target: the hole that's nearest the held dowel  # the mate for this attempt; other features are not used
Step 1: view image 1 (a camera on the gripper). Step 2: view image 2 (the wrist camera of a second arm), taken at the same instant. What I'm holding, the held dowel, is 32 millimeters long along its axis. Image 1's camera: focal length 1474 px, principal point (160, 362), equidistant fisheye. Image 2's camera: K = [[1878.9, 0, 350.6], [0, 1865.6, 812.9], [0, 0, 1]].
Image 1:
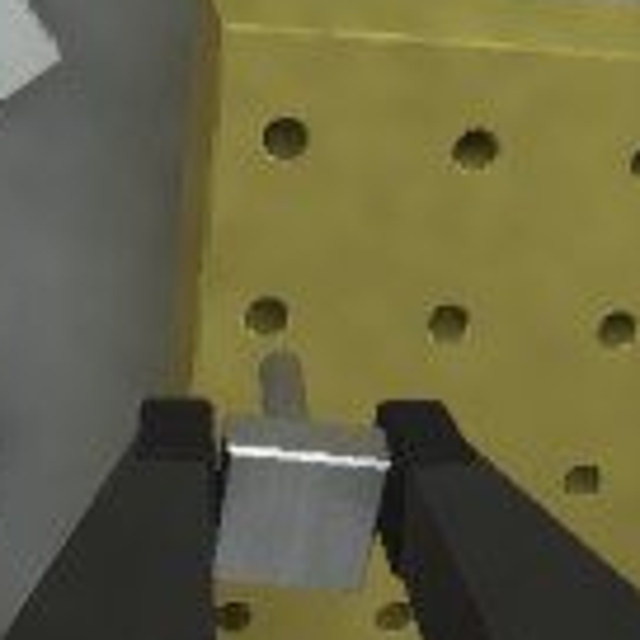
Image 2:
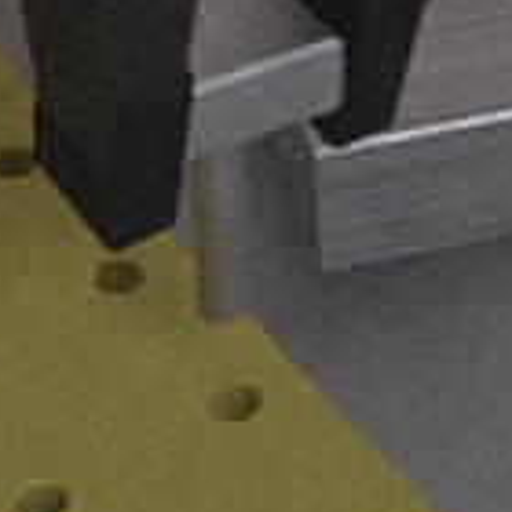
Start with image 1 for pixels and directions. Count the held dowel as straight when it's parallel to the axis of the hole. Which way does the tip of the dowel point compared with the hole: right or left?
Right
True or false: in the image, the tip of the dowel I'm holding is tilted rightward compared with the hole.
True
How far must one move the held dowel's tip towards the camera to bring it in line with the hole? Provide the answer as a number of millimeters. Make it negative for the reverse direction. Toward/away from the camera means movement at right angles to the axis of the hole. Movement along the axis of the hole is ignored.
0.1
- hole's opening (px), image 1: (267, 318)
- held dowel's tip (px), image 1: (280, 369)
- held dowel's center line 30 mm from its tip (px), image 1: (296, 514)
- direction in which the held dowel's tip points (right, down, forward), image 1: [0.02, -0.48, 0.88]
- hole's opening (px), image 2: (233, 400)
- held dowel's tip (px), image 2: (222, 307)
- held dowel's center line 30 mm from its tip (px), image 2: (213, 37)
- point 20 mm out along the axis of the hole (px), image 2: (216, 256)
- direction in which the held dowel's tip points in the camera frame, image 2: [-0.03, 0.56, 0.83]
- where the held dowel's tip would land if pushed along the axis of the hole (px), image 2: (233, 400)
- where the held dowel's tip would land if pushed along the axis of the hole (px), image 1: (266, 319)
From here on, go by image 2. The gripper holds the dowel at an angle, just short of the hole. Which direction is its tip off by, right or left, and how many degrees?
Left, 3.6 degrees
